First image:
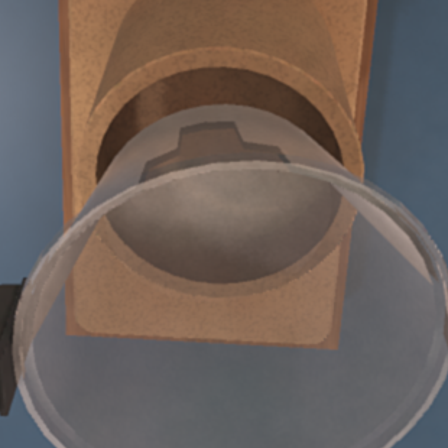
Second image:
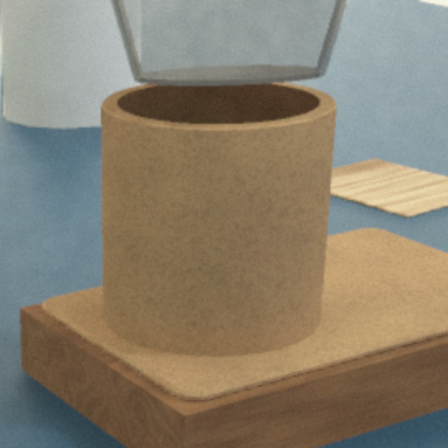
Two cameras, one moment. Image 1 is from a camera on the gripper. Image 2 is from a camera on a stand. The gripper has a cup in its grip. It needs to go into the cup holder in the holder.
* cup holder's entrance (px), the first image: (219, 180)
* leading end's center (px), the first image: (218, 209)
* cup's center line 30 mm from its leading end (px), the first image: (235, 334)
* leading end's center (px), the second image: (228, 76)
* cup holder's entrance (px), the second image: (217, 101)
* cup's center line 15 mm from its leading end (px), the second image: (229, 4)
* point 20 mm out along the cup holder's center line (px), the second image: (220, 6)
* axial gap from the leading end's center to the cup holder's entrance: 4.9 mm
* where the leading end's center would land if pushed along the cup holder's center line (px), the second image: (227, 99)
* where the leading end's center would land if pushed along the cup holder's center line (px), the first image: (218, 194)

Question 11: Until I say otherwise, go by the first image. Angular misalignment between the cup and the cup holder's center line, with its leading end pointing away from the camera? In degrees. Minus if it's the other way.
-3

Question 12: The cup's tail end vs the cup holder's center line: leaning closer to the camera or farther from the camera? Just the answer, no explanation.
farther

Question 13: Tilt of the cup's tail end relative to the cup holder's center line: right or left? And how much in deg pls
right, 6 degrees

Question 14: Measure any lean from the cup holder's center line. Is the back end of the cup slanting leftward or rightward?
It slants rightward.

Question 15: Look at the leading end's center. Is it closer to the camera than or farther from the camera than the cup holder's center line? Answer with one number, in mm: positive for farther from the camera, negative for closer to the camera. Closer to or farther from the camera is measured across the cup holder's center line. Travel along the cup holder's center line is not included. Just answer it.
2.7
